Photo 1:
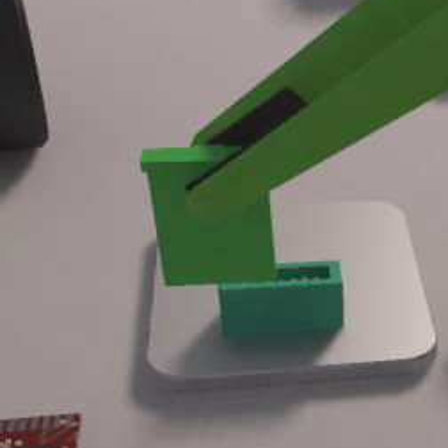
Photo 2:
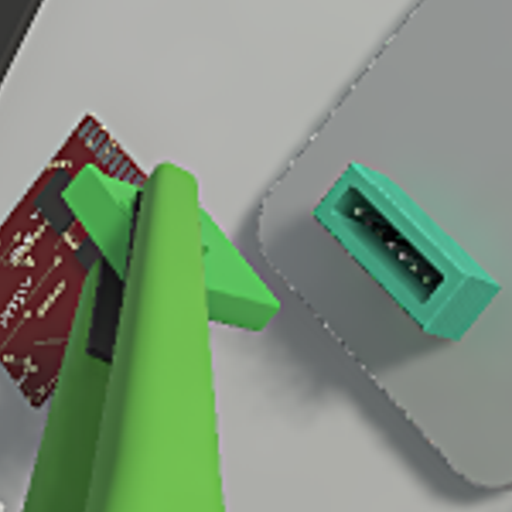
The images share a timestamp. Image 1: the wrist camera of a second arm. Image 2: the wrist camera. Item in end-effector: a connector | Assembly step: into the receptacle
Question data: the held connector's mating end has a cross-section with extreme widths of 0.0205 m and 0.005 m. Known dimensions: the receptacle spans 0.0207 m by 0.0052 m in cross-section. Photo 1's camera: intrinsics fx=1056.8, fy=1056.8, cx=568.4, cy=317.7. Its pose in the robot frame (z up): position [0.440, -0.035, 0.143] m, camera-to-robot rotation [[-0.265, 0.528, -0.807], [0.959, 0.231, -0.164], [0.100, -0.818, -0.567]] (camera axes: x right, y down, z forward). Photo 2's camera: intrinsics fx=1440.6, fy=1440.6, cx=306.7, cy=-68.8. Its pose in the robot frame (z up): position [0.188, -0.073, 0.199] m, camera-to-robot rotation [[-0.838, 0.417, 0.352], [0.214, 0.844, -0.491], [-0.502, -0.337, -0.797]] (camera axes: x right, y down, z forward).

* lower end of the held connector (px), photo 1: (221, 277)
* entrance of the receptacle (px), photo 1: (280, 274)
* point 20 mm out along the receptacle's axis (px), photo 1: (275, 191)
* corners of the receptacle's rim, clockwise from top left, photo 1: (229, 270), (328, 265), (330, 278), (230, 284)
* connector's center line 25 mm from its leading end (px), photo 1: (207, 161)
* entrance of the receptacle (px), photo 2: (386, 243)
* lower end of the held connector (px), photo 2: (230, 268)
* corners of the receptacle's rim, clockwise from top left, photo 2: (351, 183), (446, 277), (422, 306), (329, 210)
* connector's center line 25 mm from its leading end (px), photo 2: (122, 237)
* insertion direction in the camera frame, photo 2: [0.50, 0.34, 0.80]
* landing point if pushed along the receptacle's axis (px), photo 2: (269, 279)
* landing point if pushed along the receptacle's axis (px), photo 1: (226, 321)
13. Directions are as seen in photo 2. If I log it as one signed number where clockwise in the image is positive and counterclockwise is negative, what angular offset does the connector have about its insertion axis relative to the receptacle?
2°
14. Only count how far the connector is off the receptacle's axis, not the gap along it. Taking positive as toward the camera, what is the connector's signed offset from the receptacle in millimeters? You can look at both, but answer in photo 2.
-17.1 mm
